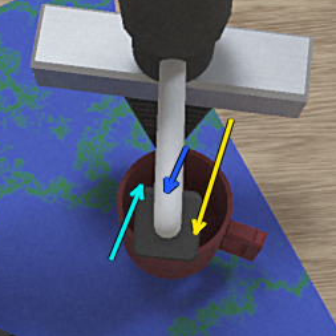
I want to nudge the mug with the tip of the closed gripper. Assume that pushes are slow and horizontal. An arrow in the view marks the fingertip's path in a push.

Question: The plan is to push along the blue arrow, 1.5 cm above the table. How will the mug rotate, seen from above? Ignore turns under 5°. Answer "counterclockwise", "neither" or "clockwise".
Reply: counterclockwise
